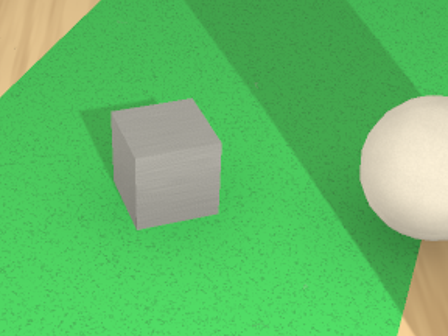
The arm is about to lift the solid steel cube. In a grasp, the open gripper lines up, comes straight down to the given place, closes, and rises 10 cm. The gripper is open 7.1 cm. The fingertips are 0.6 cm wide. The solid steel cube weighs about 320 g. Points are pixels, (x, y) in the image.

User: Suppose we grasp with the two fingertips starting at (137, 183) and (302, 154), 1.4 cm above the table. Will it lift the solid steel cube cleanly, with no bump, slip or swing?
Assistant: No
